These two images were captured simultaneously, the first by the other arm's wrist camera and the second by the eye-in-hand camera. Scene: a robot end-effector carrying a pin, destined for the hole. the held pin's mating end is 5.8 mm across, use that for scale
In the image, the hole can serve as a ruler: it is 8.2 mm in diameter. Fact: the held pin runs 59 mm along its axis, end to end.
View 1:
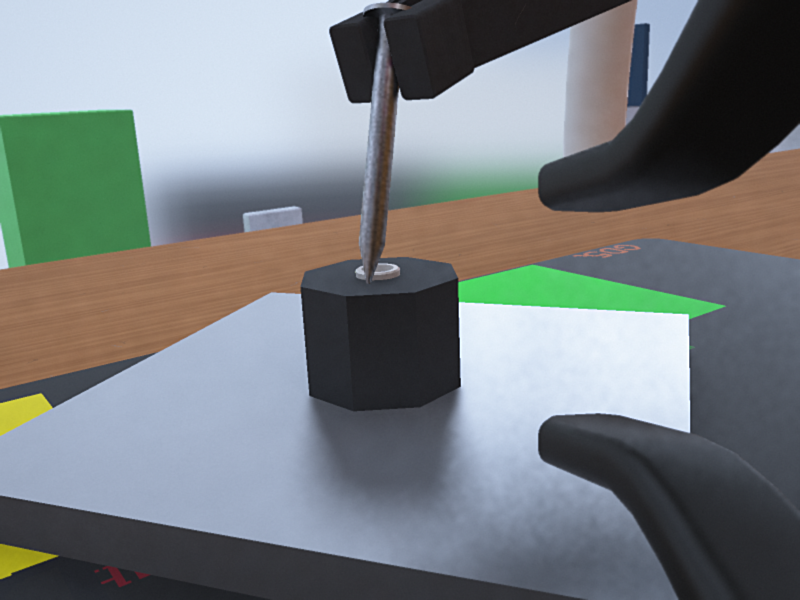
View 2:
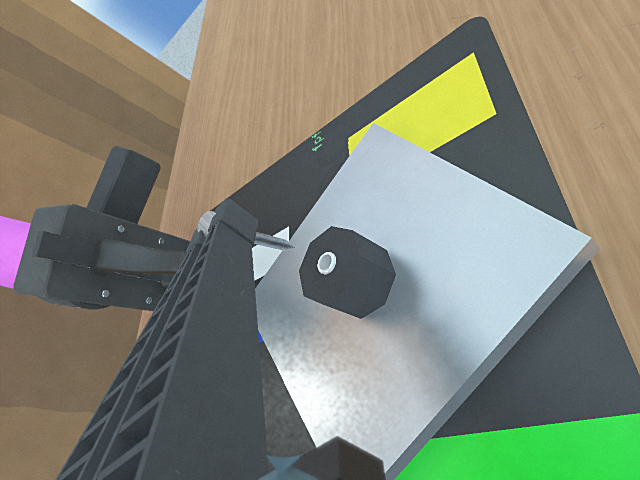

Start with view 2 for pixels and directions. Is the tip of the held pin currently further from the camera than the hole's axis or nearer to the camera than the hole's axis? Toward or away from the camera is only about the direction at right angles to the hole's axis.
Further

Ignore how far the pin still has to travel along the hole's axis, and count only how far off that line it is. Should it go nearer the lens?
Yes

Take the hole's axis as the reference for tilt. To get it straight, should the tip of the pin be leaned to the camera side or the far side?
Lean it 15.2° to the camera side.

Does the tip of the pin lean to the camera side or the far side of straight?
It leans to the far side, by 15.2°.
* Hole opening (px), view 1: x=377, y=268
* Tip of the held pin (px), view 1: x=368, y=283
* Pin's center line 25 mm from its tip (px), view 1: x=378, y=169
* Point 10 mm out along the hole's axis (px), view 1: x=375, y=228
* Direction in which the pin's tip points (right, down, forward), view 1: [-0.09, 1.00, 0.01]
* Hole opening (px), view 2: x=325, y=262
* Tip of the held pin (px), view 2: x=294, y=247
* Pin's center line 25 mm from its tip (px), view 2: x=262, y=239
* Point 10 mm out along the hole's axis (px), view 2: x=310, y=255
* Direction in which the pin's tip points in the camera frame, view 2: [0.56, 0.17, 0.81]
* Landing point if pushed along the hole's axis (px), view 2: x=297, y=249
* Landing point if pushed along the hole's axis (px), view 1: x=368, y=294

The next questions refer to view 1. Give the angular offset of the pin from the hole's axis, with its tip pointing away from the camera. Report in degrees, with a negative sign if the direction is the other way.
-14.5

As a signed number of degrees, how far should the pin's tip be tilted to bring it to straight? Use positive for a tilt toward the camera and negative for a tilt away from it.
-14.5°
